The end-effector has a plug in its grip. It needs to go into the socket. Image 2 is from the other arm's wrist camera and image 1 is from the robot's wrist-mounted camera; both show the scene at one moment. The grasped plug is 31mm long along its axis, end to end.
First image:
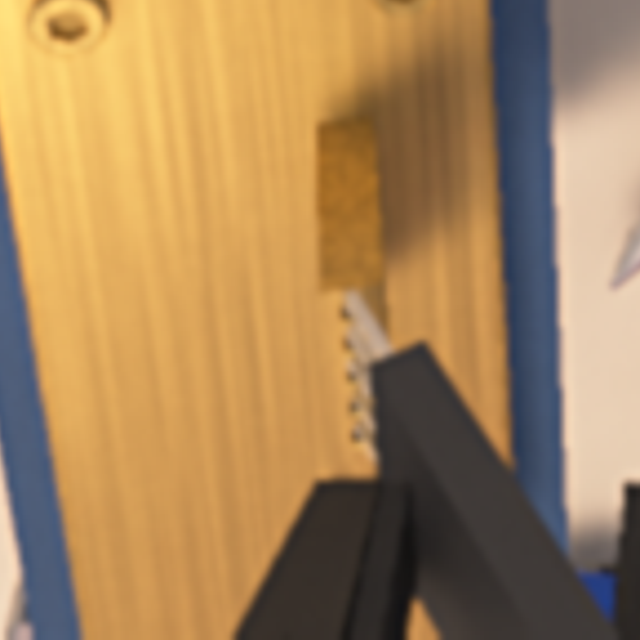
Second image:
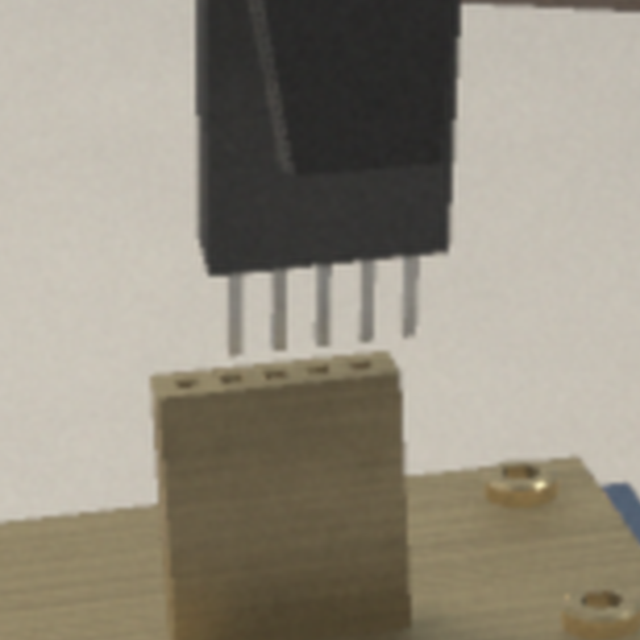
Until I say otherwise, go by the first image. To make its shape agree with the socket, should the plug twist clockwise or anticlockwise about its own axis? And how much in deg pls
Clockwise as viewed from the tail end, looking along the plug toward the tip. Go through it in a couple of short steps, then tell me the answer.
Across its tip, its midline runs from (349,363) to (361,358)
Matched to the socket, that would run from (349,363) to (361,358)
So it's rolled about 0°
Answer: 0 deg
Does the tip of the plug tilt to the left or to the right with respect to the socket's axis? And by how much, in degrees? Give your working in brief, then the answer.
Tip at (355,361)
20 mm back along its center line: (496,593)
If it were straight, that would be at (365,636)
The difference has a component of 134.4 px to the right
At about 19.13 px/mm, that's 134.4 / 19.13 = 7.0 mm
Its tail end leans asin(7.0 / 20) = 20° that way, so its tip points to the left
Answer: 20 deg left
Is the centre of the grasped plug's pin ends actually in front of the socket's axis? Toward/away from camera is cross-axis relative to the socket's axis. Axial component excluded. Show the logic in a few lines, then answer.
The first image: tip at (355,361), socket at (358,376)
The second image: tip at (322,342), socket at (275,373)
Let g be the gap along the axis, d the offset away from the first image's camera, and s the offset to the right in the first image
s ≈ -0.1 mm
In the first image it looks -0.9 mm out along the axis: 0.69 g + 0.72 d = -0.9
In the second image it looks 1.7 mm out along the axis: 0.94 g - 0.04 d - 0.35 s = 1.7
Solving: g = 1.7 mm, d = -2.8 mm
Answer: Yes
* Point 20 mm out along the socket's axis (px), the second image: (256,40)
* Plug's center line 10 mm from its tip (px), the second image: (324,207)
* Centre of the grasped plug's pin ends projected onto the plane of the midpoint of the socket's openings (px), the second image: (323,368)
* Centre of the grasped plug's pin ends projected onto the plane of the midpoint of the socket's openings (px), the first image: (354,341)
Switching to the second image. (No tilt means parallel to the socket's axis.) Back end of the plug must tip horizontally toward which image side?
Left
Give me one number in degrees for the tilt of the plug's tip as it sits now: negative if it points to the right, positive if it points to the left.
+3°
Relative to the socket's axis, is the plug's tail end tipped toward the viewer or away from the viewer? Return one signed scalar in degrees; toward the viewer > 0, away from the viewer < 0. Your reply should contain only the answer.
20
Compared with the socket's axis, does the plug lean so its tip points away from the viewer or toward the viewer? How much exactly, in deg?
20 deg away
